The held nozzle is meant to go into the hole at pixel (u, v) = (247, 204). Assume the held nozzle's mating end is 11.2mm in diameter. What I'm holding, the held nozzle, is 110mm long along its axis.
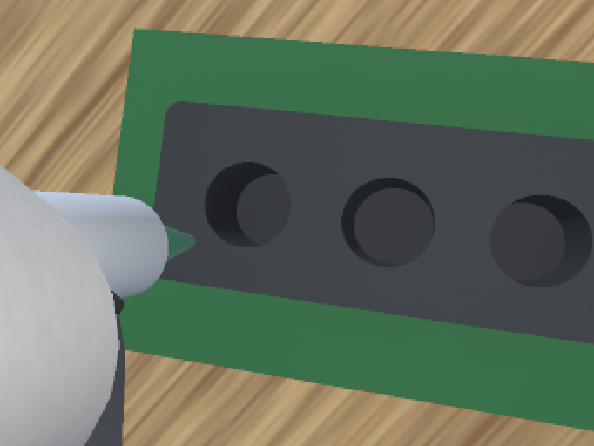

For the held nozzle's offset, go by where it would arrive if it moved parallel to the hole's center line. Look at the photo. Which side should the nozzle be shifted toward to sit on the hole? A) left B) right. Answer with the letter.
B
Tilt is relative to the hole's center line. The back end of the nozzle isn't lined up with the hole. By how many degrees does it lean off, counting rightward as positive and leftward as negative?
-3°
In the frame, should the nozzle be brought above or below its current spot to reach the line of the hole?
Above
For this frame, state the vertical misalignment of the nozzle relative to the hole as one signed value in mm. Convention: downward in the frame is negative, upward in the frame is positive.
-7.8 mm
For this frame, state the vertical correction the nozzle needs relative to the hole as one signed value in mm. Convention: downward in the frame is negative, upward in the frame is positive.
+7.8 mm
